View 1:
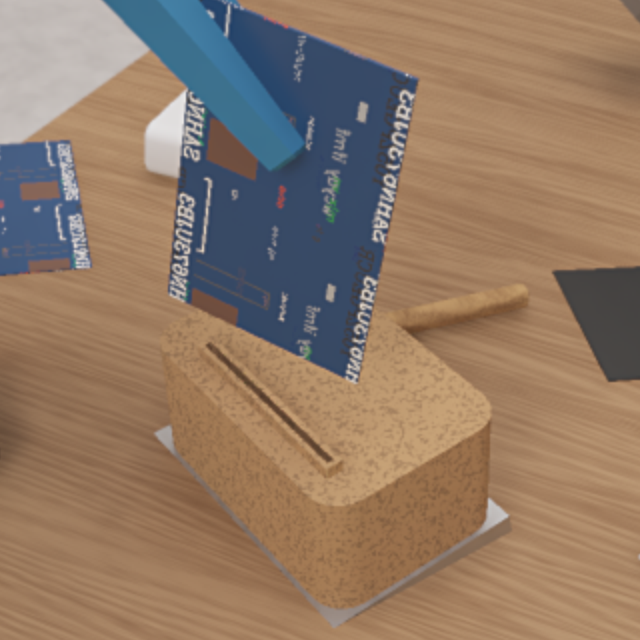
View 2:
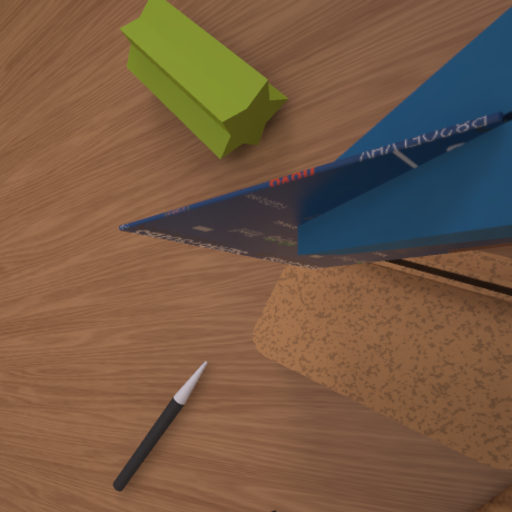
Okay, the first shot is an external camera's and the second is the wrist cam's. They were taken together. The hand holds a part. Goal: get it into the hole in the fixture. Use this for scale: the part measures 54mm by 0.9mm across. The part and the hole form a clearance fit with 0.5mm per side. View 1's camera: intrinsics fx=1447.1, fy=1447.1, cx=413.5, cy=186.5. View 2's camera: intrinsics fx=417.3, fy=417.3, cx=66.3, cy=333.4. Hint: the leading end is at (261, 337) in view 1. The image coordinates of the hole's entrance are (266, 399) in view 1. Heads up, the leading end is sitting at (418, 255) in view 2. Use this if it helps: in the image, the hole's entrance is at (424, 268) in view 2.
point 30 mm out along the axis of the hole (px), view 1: (258, 307)
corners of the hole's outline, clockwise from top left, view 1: (205, 345), (211, 342), (332, 457), (326, 461)
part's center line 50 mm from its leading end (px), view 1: (285, 171)
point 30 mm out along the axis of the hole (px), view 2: (413, 247)
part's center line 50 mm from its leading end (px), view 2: (342, 227)
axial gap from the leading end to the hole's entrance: 20.2 mm
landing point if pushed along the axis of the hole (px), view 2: (425, 268)
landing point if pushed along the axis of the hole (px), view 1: (265, 398)
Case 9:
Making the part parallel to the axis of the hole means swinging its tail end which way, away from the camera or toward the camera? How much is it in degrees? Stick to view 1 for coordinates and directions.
away, 1 degree
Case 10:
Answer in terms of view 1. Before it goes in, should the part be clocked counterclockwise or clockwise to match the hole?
clockwise
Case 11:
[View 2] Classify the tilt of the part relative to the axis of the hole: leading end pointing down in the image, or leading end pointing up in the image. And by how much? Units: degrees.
up, 3 degrees
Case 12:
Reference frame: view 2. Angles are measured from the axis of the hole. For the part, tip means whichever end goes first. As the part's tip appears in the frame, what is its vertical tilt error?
Tip tilted up
